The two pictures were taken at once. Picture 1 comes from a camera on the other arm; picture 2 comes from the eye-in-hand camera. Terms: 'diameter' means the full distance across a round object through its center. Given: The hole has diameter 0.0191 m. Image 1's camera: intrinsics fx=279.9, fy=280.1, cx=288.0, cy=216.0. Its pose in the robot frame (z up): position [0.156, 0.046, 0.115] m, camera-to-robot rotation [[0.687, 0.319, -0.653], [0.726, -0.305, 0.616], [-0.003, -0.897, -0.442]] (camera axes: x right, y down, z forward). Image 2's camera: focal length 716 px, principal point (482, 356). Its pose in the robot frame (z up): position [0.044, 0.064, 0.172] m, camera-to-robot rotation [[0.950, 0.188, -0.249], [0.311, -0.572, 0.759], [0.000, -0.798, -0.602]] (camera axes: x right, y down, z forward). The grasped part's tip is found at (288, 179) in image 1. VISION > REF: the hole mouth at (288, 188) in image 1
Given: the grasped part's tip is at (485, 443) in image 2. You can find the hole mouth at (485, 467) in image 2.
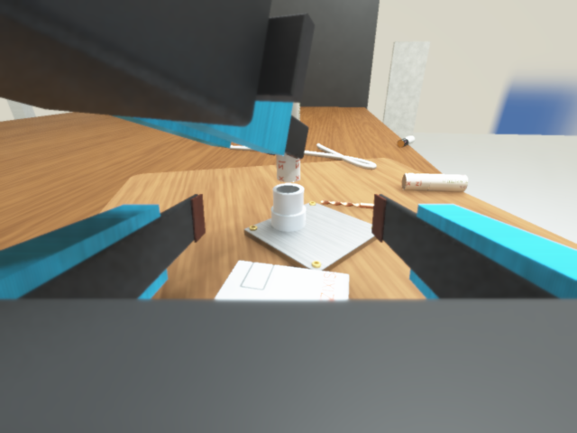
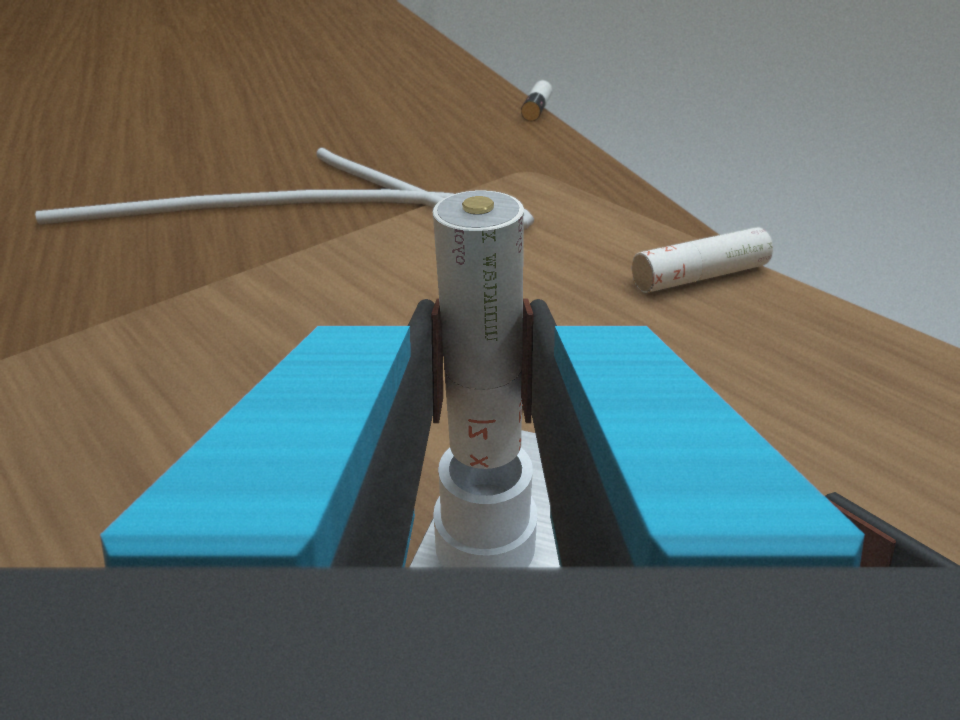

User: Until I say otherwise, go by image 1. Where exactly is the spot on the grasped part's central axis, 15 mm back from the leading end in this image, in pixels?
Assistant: (288, 160)

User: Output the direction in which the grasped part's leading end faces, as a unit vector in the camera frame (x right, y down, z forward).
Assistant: [0.02, 0.90, 0.43]

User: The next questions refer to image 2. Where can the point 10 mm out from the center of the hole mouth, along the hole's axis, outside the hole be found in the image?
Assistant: (485, 440)

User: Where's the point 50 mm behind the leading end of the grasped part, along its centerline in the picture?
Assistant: (480, 273)

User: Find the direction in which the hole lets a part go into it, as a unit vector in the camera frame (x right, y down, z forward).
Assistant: [0.00, 0.80, 0.60]

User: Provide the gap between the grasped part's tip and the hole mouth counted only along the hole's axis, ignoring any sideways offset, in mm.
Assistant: 7.9 mm

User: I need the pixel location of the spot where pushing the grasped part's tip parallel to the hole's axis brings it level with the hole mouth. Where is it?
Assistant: (485, 465)

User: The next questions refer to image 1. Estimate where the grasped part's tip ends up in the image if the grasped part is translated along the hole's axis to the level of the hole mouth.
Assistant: (288, 188)

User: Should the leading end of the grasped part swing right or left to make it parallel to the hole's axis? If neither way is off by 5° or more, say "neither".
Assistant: neither

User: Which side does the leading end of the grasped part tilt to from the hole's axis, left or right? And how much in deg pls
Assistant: Right, 1°

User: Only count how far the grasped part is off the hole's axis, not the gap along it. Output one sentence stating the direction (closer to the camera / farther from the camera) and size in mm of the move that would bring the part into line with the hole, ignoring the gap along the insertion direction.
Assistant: Move it 0.7 mm closer to the camera.

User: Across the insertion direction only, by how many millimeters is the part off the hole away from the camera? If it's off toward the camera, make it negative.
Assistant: +0.7 mm

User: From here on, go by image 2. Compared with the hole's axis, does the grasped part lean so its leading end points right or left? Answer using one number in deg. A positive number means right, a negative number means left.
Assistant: +1

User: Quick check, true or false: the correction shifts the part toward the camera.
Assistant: True

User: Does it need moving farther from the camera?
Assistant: No.
